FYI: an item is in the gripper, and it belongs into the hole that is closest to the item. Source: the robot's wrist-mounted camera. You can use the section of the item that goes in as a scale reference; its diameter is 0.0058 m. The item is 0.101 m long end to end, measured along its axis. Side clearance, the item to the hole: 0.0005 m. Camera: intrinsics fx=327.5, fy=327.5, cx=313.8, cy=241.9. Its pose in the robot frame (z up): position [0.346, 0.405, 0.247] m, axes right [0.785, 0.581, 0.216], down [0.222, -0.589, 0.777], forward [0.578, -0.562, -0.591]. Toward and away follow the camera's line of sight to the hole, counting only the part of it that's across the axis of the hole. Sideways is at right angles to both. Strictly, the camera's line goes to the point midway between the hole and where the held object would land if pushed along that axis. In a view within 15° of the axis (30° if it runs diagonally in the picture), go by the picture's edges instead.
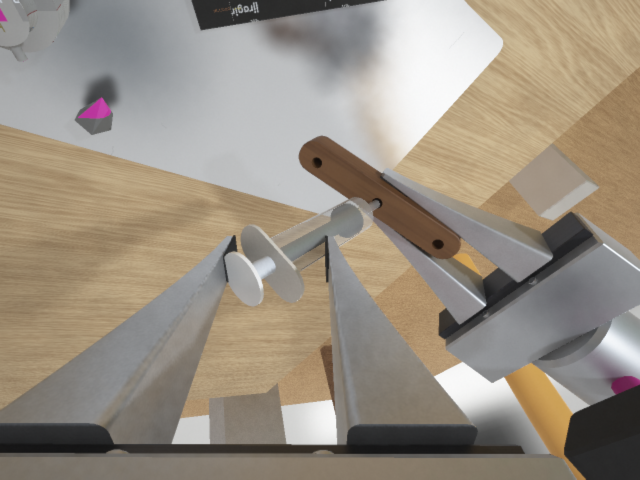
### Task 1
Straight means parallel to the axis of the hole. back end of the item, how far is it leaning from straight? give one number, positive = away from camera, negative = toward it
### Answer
+9°
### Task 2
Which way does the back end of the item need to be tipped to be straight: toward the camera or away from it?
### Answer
The back end needs to be tipped toward the camera.
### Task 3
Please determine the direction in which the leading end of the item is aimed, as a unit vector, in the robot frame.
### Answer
[0.81, 0.24, -0.54]
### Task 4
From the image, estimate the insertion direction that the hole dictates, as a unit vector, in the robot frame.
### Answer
[0.65, 0.00, -0.76]
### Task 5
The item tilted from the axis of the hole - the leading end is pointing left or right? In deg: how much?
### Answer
Right, 19°
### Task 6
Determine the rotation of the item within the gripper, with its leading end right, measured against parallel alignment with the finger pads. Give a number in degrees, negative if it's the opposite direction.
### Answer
+41
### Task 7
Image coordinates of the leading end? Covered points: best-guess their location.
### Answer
(376, 203)
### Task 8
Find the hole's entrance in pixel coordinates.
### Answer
(376, 203)
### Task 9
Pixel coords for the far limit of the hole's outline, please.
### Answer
(374, 207)
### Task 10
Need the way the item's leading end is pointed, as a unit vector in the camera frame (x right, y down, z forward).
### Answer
[0.66, -0.38, 0.65]
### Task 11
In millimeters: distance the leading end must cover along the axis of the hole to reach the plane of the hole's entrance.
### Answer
1 mm
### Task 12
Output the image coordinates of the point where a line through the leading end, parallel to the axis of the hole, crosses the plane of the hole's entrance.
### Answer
(376, 202)
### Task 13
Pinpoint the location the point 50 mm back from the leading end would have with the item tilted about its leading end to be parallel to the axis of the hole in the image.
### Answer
(356, 241)
